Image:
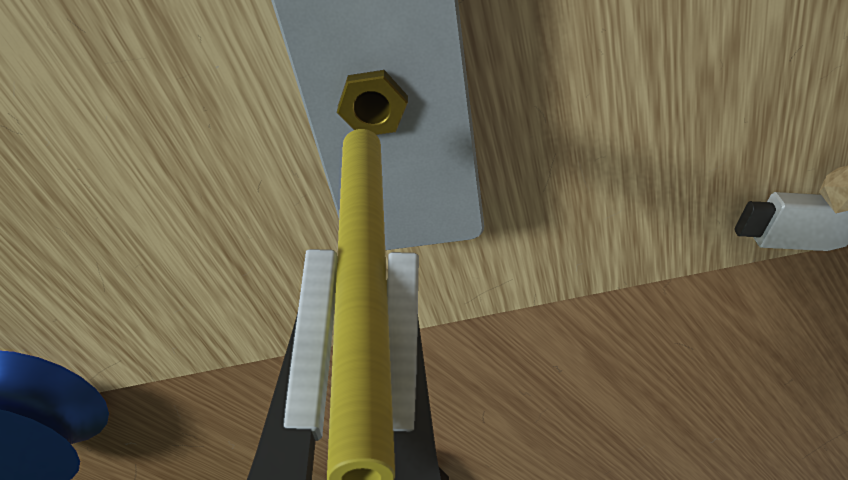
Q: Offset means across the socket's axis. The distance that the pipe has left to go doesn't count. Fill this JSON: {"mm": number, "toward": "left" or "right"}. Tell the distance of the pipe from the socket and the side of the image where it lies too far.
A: {"mm": 1.5, "toward": "left"}
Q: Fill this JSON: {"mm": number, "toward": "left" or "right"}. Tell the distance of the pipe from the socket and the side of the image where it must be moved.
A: {"mm": 1.5, "toward": "right"}
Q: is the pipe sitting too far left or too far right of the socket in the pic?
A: too far left
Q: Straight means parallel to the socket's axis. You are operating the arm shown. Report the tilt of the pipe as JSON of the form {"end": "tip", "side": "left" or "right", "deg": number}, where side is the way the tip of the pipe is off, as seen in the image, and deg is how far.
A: {"end": "tip", "side": "left", "deg": 3}
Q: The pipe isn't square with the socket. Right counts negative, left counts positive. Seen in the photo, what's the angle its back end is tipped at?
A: -3°
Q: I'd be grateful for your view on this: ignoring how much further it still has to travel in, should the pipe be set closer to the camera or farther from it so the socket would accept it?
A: closer
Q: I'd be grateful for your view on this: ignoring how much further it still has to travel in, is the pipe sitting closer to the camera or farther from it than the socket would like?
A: farther
